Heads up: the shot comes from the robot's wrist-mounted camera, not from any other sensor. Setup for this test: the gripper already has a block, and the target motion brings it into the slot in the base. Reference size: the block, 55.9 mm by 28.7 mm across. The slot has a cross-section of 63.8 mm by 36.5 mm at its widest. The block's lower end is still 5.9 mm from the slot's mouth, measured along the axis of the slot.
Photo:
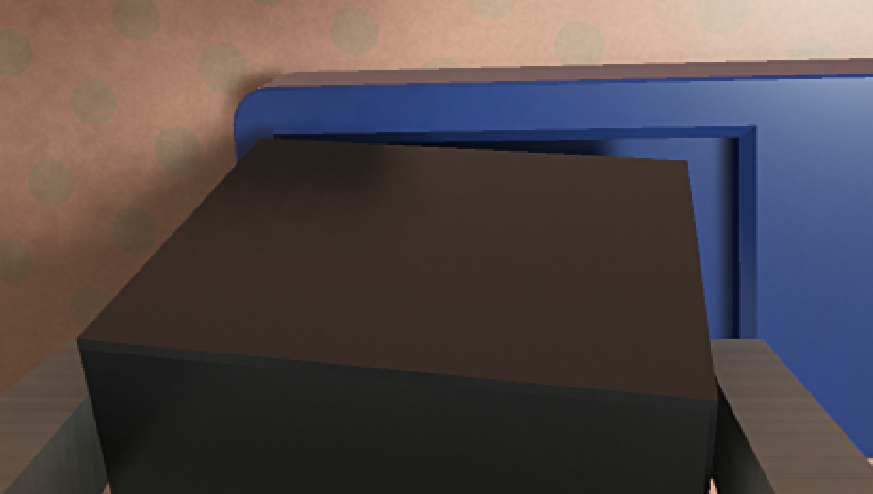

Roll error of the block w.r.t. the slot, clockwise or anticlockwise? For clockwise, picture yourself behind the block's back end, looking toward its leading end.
Clockwise

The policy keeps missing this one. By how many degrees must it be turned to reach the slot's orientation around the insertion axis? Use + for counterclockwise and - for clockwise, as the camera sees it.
2°

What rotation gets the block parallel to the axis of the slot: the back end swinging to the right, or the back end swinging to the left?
Right

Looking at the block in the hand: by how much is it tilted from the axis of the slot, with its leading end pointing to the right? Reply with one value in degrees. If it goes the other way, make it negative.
+3

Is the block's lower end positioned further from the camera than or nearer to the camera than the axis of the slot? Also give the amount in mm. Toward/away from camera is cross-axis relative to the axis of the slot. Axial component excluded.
5.0 mm nearer

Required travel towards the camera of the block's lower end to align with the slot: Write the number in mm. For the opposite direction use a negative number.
-5.0

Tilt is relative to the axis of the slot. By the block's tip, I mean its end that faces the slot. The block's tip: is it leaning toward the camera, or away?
toward

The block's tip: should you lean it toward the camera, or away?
away

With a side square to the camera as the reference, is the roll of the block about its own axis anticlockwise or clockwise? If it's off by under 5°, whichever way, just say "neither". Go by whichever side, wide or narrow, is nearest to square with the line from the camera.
Anticlockwise

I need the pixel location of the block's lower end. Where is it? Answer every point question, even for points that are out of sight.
[469, 242]

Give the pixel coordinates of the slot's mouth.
[514, 269]

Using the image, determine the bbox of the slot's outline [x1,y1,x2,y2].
[287, 140, 743, 392]

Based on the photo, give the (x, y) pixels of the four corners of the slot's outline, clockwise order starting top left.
[287, 147], [742, 140], [743, 392], [301, 390]

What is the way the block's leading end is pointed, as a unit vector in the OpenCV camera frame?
[0.16, -0.33, 0.93]

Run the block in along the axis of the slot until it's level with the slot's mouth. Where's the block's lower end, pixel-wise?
[473, 227]
